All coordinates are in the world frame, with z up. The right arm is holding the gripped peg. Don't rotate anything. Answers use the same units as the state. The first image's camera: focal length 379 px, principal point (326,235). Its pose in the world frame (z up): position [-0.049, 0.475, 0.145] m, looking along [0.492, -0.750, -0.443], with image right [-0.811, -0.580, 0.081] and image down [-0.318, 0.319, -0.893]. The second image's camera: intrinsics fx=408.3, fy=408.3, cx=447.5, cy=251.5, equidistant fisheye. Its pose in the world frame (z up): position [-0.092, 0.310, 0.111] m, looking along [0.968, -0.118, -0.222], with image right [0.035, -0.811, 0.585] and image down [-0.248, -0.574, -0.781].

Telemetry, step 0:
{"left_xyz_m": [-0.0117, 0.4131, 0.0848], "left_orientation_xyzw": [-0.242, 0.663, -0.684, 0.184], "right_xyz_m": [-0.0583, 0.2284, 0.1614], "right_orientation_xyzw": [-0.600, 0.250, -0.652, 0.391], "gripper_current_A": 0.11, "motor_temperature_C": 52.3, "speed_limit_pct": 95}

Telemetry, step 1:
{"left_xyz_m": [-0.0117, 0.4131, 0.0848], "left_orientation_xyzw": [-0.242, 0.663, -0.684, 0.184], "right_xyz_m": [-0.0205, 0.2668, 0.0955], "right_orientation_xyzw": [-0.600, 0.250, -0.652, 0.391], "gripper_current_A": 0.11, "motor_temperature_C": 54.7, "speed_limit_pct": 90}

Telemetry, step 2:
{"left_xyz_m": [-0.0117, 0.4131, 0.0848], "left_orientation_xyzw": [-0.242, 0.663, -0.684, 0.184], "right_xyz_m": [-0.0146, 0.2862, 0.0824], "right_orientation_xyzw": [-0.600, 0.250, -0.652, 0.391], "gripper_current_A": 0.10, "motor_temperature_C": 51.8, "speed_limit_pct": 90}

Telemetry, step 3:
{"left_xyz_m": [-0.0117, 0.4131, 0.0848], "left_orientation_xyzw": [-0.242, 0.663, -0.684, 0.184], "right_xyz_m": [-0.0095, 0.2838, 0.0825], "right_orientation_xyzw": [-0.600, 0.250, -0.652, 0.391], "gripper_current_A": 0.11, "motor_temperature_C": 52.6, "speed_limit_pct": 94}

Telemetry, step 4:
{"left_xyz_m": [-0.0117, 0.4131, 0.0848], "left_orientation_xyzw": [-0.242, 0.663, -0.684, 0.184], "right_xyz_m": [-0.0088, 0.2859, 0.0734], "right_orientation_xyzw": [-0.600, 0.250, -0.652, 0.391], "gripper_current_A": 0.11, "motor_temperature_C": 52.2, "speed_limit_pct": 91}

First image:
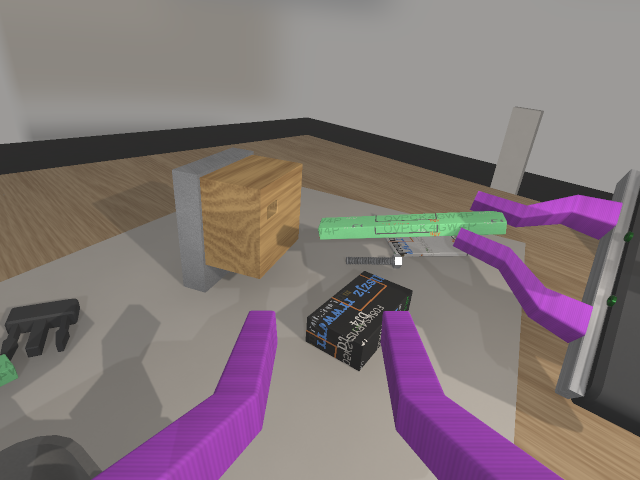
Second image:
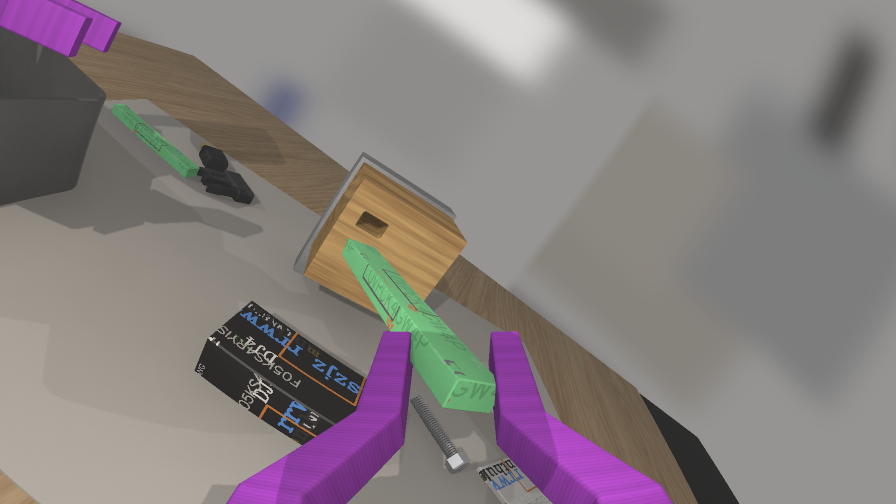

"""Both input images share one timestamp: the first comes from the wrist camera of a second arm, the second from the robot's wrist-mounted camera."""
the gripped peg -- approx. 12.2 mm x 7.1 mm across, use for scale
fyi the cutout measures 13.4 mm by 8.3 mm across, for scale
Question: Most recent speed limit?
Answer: 91%
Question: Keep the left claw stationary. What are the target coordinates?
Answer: [-0.0117, 0.4131, 0.0848]
